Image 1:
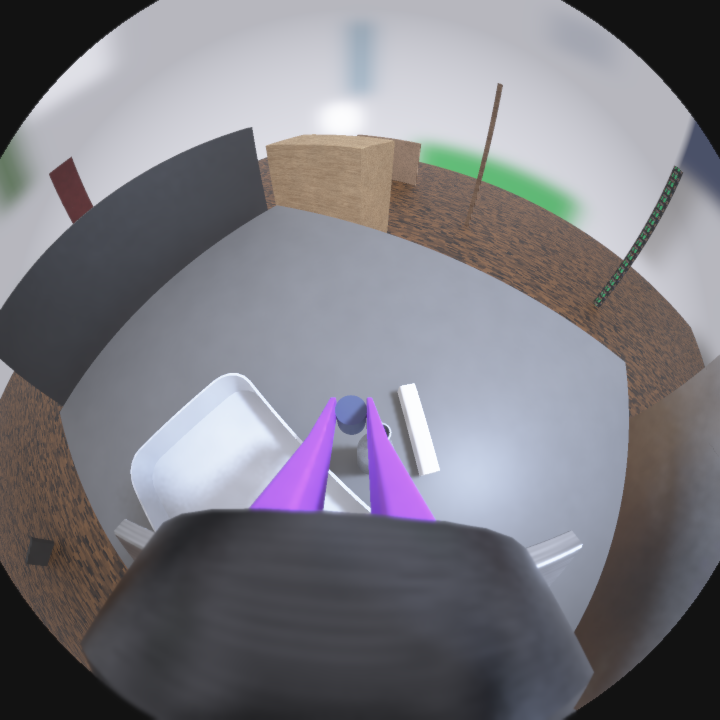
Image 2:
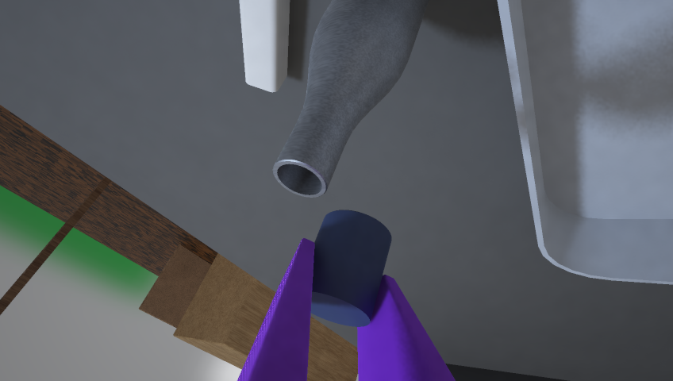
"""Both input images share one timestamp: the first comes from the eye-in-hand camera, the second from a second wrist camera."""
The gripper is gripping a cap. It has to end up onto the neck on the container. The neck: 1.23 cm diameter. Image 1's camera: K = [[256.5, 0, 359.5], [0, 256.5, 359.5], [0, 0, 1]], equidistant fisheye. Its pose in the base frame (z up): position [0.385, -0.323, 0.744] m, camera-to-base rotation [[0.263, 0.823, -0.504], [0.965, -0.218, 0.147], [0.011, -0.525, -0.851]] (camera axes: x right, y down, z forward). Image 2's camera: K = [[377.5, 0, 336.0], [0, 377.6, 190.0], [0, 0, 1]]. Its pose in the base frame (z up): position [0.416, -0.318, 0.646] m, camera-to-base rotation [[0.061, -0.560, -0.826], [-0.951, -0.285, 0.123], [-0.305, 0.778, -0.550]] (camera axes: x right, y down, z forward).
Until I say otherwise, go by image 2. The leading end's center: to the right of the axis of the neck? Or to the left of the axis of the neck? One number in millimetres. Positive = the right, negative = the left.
15.6

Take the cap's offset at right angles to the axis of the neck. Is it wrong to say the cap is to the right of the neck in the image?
No

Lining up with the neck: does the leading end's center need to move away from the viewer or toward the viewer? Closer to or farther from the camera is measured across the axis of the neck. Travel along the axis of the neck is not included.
Toward

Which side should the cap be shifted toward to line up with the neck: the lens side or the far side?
the lens side
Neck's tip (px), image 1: (380, 432)
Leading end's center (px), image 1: (351, 421)
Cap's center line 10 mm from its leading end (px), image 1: (351, 415)
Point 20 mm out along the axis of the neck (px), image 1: (384, 421)
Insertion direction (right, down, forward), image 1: [-0.01, 0.52, 0.85]
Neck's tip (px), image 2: (299, 180)
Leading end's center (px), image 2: (357, 230)
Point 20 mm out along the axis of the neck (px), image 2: (259, 264)
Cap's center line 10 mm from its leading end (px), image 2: (344, 269)
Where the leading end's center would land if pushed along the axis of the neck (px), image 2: (359, 223)
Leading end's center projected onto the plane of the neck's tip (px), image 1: (351, 422)

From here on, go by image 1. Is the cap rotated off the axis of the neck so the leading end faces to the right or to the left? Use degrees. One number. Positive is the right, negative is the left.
0
